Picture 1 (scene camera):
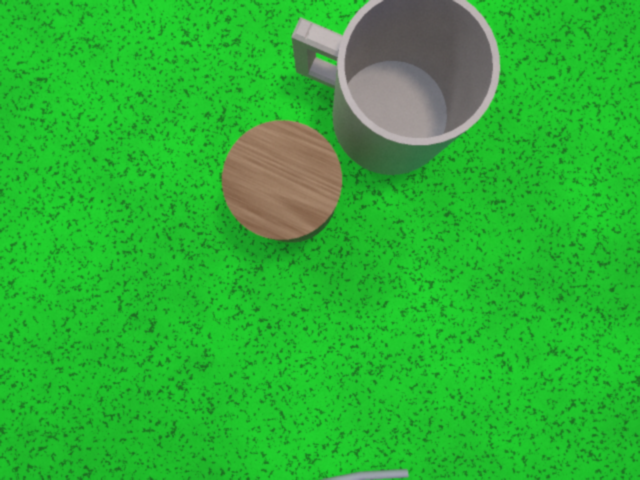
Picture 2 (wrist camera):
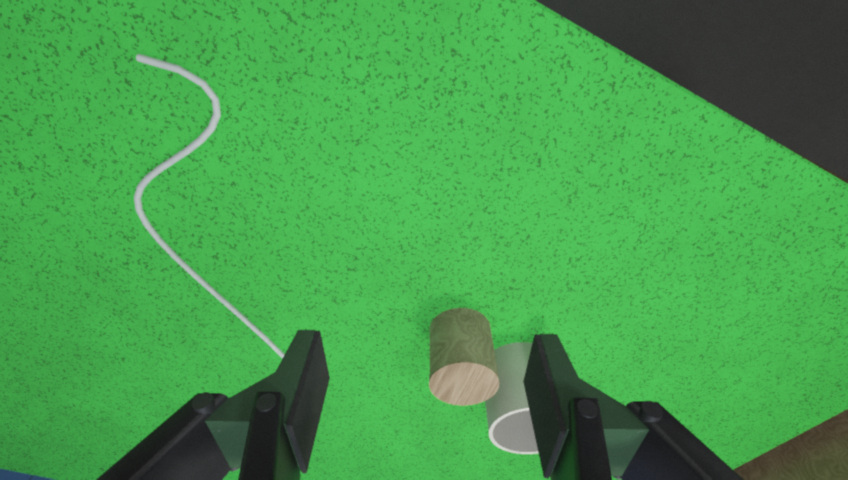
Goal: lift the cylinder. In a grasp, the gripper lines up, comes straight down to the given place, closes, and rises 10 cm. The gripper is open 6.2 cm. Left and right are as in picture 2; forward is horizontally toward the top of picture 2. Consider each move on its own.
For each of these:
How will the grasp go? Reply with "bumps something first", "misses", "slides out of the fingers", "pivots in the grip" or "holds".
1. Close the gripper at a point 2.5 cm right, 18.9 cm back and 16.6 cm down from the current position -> bumps something first
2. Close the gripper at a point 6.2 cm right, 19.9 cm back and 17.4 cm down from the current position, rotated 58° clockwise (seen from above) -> bumps something first
